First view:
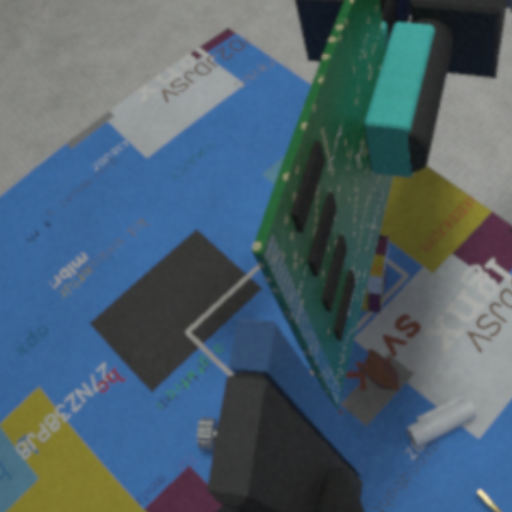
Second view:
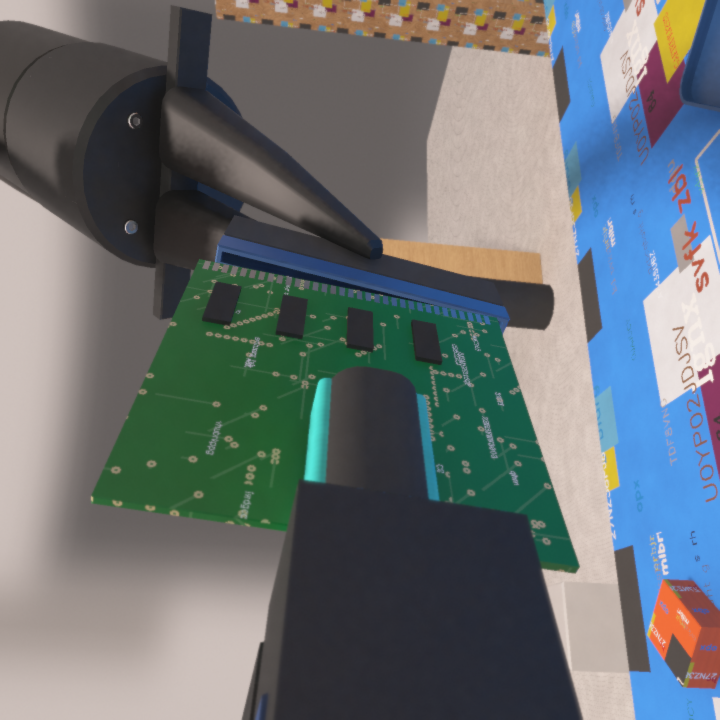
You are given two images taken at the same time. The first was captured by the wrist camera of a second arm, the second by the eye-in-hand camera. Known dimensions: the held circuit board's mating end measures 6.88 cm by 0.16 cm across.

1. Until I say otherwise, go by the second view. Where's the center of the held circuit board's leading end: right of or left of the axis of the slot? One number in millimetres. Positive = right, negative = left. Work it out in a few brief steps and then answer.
Leading end at (351, 291), slot at (365, 292)
Gap along the axis ≈ 7.8 mm
Pushed straight in, it lands at (352, 278)
Its miss has a component of 13.1 px left
Scale that way ≈ 4.18 px/mm
Offset = 13.1 / 4.18 = 3.1 mm
Final answer: -3.1
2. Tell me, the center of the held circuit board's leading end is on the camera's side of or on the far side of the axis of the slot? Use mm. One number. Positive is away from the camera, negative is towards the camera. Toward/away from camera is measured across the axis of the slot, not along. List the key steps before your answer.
The second view: leading end at (351, 291), slot at (365, 292)
The first view: leading end at (304, 350), slot at (318, 400)
Let g be the gap along the axis, d the offset away from the second view's camera, and s the offset to the right in the second view
s ≈ -3.1 mm
In the second view it looks -0.3 mm out along the axis: 0.4 g + 0.91 d + 0.02 s = -0.3
In the first view it looks 8.3 mm out along the axis: 0.97 g - 0.26 s = 8.3
Solving: g = 7.7 mm, d = -3.7 mm
Final answer: -3.7
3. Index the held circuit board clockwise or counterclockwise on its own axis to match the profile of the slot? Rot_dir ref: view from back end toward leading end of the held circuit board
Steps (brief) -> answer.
Across its leading end, its midline runs from (205, 263) to (490, 319)
Matched to the slot, that would run from (206, 257) to (487, 324)
So it's rolled about 3° counterclockwise
Final answer: clockwise
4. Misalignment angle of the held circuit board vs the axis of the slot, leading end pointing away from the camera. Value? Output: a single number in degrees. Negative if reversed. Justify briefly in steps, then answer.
Leading end at (351, 291)
20 mm back along its center line: (350, 340)
If it were straight, that would be at (350, 332)
The difference has a component of 8.6 px away from the camera
At about 4.41 px/mm, that's 8.6 / 4.41 = 2.0 mm
Its back end leans asin(2.0 / 20) = 6° that way, so its leading end points towards the camera
Final answer: -6
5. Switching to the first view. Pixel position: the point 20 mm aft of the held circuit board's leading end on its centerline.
(330, 253)
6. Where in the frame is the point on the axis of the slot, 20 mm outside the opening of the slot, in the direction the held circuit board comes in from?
(333, 298)
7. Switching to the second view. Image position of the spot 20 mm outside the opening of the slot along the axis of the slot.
(365, 331)
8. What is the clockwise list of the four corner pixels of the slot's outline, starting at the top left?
(223, 251), (502, 322), (498, 331), (221, 262)
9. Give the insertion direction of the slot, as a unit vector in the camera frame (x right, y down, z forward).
[0.00, -0.50, 0.87]
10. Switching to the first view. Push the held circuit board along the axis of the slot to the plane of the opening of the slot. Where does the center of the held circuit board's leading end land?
(298, 392)
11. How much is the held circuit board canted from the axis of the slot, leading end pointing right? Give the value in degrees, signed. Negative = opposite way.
-6
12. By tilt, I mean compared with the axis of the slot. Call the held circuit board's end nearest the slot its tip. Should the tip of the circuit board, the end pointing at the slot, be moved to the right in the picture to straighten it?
Yes
